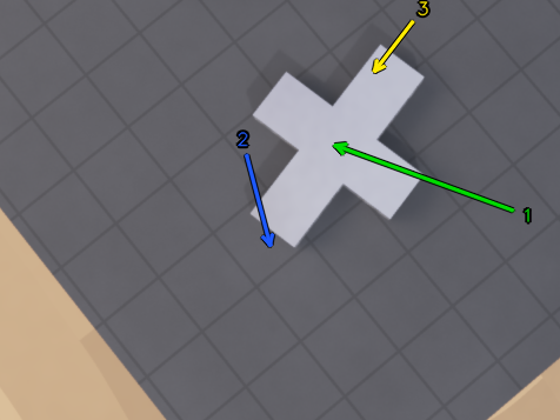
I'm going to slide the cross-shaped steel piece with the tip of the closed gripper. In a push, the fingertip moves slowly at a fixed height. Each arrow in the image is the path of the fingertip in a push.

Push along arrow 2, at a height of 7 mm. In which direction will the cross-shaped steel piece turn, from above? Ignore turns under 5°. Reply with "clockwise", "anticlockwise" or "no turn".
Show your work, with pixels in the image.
The push goes from [246, 155] to [270, 245].
In the image, it goes mostly down.
The center of mass is at [337, 146].
The push's line passes left of the center of mass.
Pushing down, left of the center of mass, turns it counterclockwise.
Answer: anticlockwise
